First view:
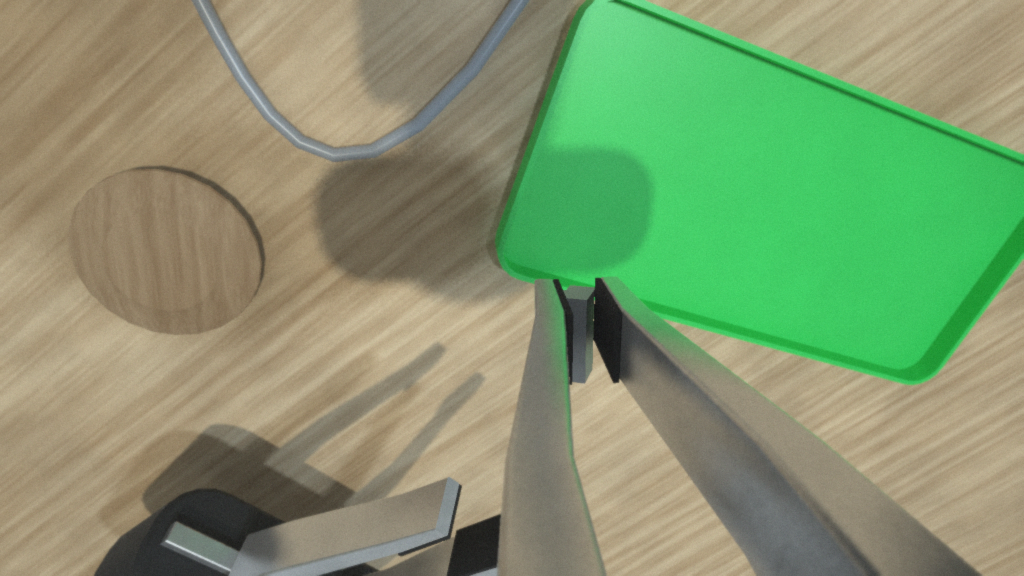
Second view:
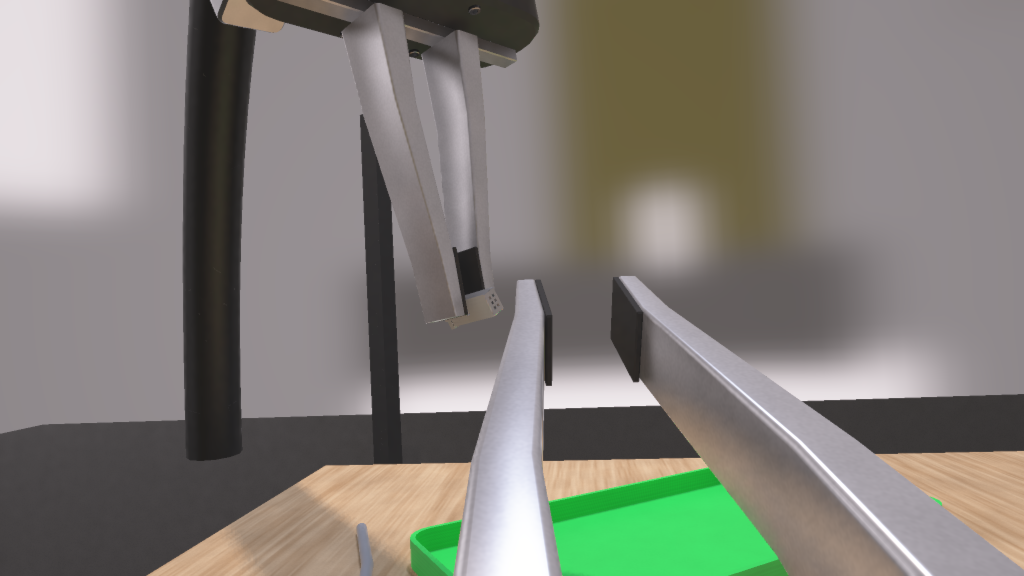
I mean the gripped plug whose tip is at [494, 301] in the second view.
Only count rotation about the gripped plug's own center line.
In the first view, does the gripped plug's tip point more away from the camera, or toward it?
Away
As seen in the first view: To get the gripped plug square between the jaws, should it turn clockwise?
No
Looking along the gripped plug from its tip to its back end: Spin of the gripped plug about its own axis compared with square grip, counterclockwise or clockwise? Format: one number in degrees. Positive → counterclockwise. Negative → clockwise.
23
